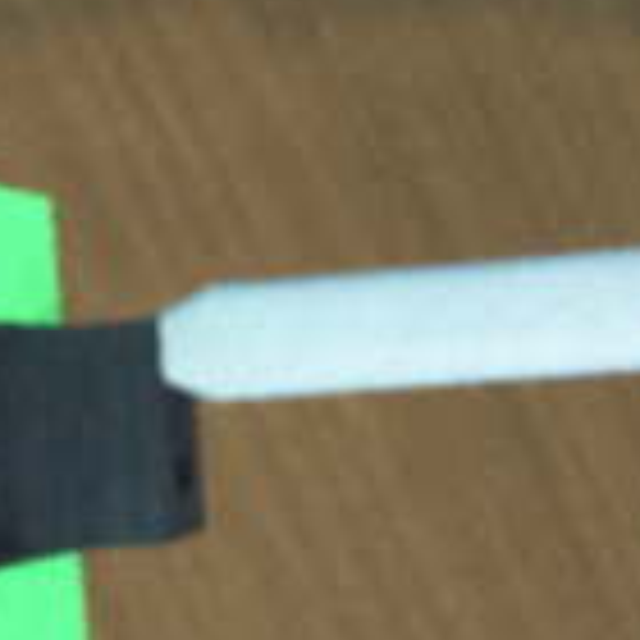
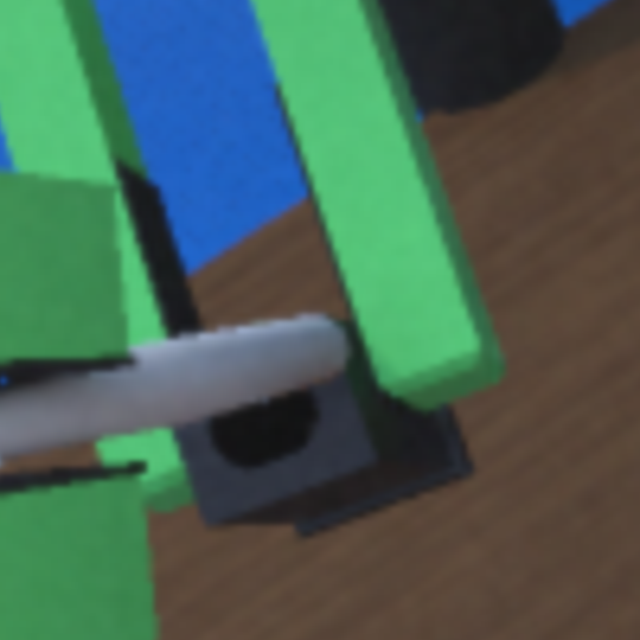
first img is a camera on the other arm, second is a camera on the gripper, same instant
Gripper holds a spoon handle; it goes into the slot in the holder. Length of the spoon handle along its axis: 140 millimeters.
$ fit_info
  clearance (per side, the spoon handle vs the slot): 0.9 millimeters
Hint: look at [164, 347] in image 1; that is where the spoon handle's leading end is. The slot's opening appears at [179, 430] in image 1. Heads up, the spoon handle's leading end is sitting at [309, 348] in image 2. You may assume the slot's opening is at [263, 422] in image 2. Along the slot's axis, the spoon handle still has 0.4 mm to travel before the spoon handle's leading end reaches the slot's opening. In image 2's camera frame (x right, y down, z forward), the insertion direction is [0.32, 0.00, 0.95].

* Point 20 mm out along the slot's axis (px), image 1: [427, 410]
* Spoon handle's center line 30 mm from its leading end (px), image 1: [558, 315]
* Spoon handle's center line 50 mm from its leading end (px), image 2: [148, 387]
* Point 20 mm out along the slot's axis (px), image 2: [196, 414]
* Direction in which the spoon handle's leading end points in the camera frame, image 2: [0.29, -0.12, 0.95]
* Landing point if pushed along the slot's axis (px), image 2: [310, 348]
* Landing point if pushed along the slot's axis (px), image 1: [159, 347]
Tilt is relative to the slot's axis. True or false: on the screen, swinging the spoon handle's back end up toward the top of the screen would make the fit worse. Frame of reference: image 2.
False
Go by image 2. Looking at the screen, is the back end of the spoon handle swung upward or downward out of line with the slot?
downward
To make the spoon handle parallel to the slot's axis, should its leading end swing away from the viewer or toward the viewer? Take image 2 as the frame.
Toward
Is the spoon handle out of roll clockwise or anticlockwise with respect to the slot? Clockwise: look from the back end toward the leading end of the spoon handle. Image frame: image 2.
Clockwise
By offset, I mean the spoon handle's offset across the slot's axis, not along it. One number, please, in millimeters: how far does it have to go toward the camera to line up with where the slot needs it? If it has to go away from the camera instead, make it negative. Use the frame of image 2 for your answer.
-3 mm
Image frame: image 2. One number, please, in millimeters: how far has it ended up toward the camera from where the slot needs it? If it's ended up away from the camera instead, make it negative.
+3 mm
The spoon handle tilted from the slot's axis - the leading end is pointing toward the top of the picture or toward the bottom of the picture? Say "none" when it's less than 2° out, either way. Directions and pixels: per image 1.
none
